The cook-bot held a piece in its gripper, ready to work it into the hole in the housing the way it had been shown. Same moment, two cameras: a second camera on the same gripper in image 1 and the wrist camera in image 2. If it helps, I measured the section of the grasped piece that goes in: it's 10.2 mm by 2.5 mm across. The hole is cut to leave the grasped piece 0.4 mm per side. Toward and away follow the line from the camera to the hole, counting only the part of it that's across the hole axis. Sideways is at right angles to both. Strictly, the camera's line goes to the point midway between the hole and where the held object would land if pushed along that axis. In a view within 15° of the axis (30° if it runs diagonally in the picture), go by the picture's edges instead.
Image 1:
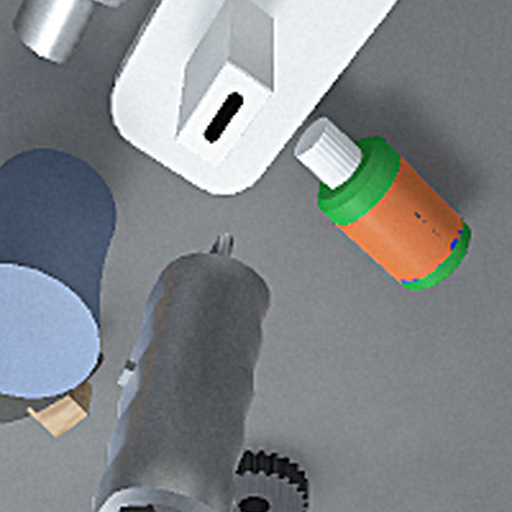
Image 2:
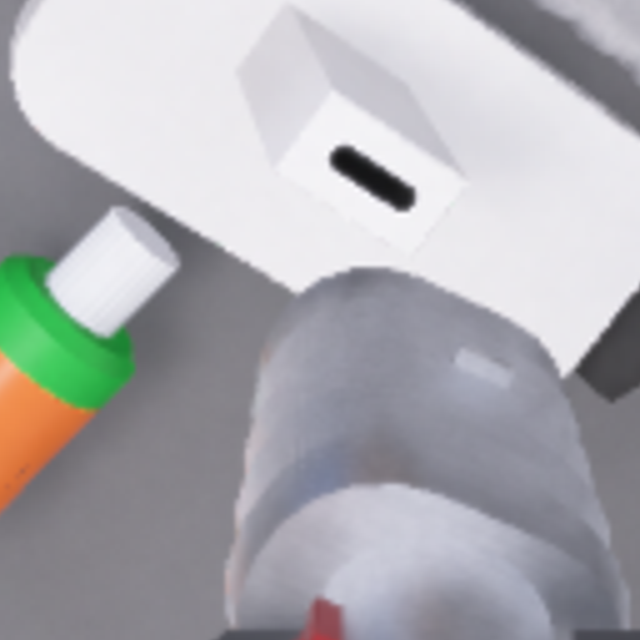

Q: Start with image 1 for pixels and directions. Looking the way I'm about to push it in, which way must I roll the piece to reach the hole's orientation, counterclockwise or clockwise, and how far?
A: Clockwise, 11°.
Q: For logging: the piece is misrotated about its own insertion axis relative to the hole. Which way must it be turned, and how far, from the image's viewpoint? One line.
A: clockwise 11 degrees
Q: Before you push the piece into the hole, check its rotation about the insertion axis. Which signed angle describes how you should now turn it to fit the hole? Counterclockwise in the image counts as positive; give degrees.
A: -11°
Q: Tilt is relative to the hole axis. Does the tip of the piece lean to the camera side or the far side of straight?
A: It leans to the camera side, by 11°.
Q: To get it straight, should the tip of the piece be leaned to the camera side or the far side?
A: Lean it 11° to the far side.
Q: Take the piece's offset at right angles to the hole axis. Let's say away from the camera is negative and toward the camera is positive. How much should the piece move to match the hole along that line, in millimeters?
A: +4 mm
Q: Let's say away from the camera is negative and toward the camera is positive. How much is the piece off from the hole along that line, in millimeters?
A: -4 mm
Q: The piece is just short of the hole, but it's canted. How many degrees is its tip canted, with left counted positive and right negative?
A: -6°
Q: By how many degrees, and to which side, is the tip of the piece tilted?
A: 6° to the right
